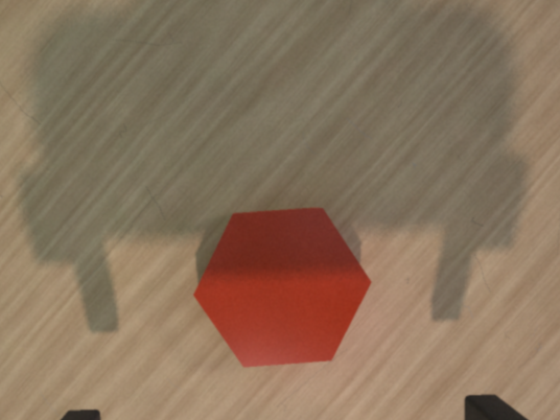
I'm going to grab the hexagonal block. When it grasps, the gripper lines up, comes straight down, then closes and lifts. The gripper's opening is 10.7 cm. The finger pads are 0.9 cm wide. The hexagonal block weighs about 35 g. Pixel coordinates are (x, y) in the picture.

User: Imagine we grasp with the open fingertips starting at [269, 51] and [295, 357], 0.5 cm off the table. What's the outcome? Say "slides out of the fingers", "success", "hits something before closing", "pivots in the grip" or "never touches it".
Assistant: success
